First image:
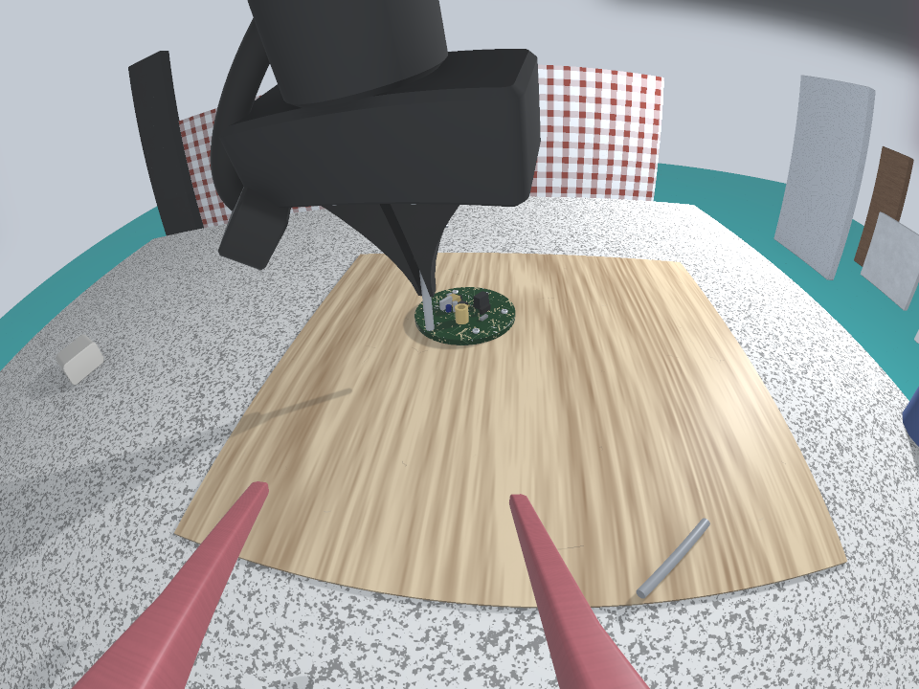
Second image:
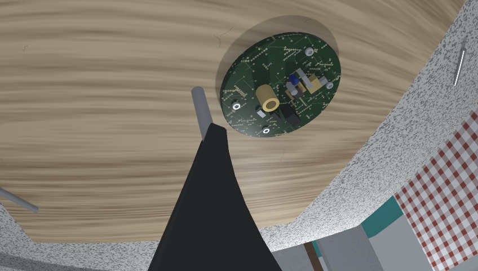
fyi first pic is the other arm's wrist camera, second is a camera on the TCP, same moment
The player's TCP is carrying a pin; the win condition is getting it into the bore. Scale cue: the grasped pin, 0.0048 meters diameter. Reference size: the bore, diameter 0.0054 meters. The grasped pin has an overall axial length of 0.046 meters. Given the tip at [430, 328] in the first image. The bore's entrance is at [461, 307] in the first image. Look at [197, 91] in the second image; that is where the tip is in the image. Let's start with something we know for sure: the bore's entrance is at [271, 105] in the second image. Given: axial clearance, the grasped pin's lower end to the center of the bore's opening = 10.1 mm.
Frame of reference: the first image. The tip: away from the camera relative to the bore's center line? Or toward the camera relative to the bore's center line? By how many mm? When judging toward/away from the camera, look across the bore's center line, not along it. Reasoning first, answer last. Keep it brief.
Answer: The first image: tip at [430, 328], bore at [461, 307]
The second image: tip at [197, 91], bore at [271, 105]
Let g be the gap along the axis, d the offset away from the first image's camera, and s the offset to the right in the first image
s ≈ -20.1 mm
In the first image it looks -11.1 mm out along the axis: 0.86 g + 0.51 d + 0.02 s = -11.1
In the second image it looks -21.6 mm across the axis (right is positive): 0.85 d - 0.53 s = -21.6
Solving: g = 10.1 mm, d = -37.9 mm
Final answer: 37.9 mm toward
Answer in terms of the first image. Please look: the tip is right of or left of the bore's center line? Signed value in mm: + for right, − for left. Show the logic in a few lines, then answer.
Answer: Tip at [430, 328], bore at [461, 307]
Gap along the axis ≈ 10.1 mm
Pushed straight in, it lands at [431, 342]
Its miss has a component of 32.4 px left
Scale that way ≈ 1.61 px/mm
Offset = 32.4 / 1.61 = 20.1 mm
Final answer: -20.1
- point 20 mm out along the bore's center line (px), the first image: [459, 280]
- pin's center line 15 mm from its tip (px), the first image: [427, 305]
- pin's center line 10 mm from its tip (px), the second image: [202, 109]
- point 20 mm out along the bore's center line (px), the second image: [286, 134]
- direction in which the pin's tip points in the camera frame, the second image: [-0.29, -0.74, 0.61]
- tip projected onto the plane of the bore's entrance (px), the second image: [193, 76]
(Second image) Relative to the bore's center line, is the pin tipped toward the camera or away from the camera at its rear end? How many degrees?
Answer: 0°
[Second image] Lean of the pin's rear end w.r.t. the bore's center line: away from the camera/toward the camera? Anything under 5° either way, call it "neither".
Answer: neither
